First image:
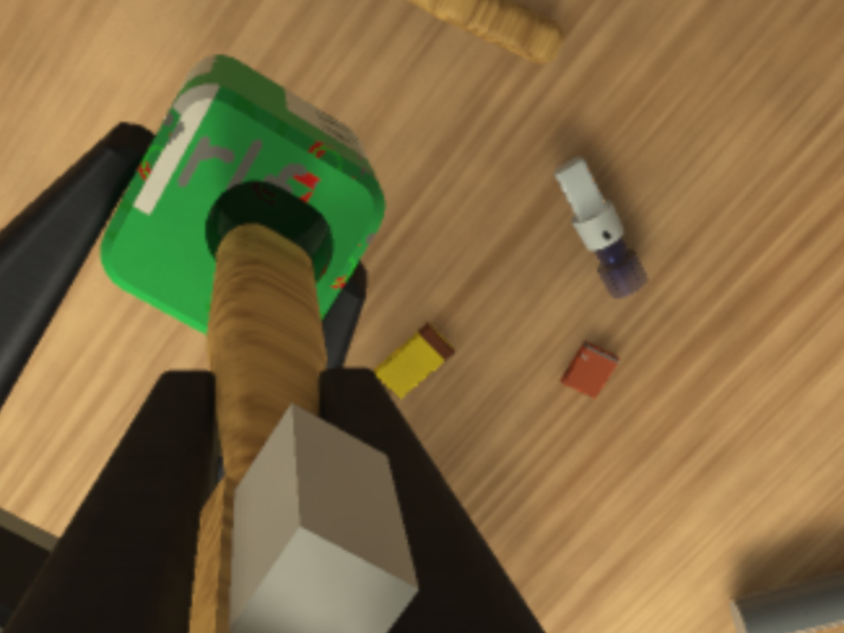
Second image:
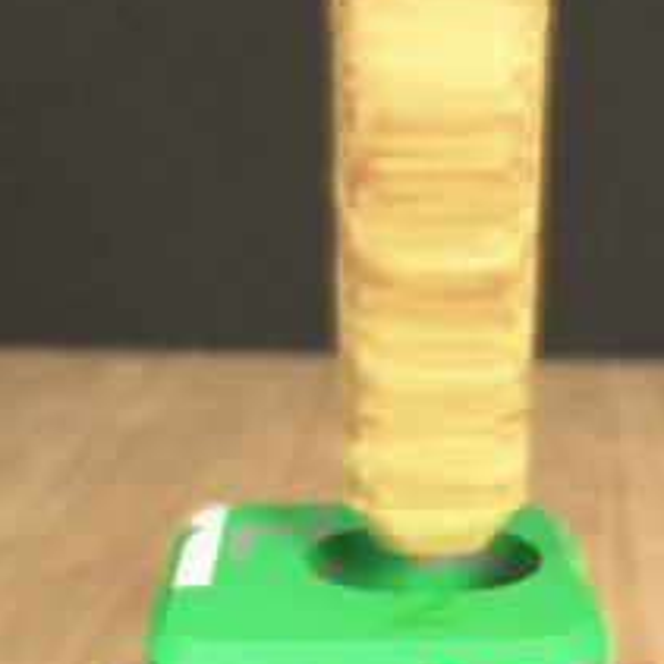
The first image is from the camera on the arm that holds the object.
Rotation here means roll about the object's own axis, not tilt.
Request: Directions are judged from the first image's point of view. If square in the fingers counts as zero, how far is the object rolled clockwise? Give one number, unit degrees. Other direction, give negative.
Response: +32
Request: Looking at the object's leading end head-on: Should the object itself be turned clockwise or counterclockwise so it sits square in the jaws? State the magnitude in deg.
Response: 32° clockwise
